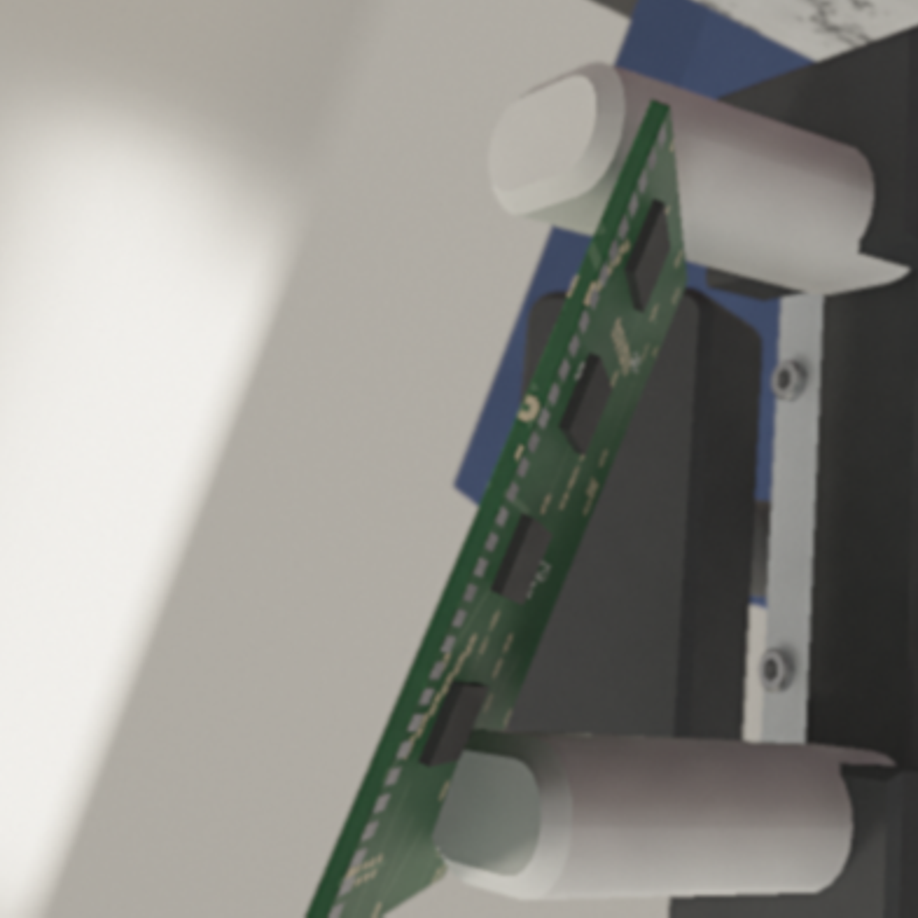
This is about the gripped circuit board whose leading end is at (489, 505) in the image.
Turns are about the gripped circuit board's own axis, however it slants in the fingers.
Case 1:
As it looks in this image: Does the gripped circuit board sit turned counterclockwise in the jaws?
No

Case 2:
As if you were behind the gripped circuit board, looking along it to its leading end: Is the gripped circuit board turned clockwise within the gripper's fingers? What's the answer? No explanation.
No

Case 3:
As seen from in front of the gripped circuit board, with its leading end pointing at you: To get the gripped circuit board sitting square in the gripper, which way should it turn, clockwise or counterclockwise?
Counterclockwise
